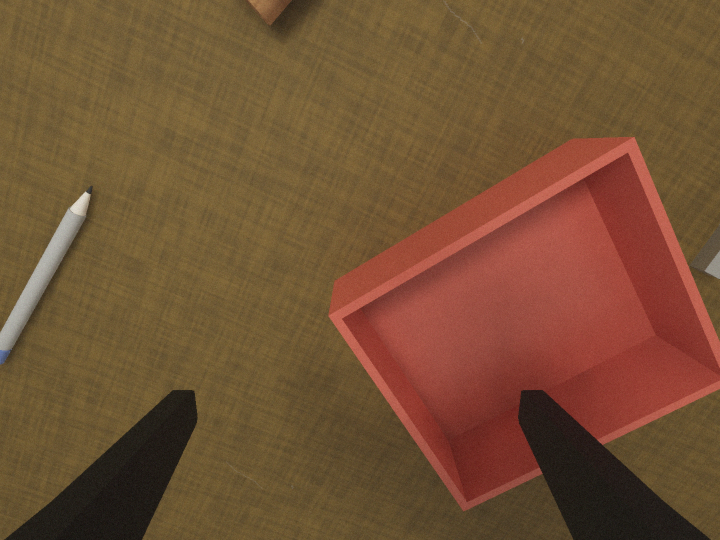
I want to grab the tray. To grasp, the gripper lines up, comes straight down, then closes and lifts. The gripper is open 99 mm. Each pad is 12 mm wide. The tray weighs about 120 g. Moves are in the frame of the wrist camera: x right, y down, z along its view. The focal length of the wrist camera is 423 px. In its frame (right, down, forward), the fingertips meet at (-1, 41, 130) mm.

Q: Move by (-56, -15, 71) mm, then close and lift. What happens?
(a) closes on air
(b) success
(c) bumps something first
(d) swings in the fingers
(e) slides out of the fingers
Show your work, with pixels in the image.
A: Open fingertips: (134, 324) and (344, 324)
Their height above the table: 24 mm
Way in: a finger hits the tray at (353, 352).
Answer: c

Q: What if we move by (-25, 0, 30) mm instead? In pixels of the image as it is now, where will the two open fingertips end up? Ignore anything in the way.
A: (159, 379) and (423, 379)

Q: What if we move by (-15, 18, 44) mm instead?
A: (200, 414) and (442, 414)
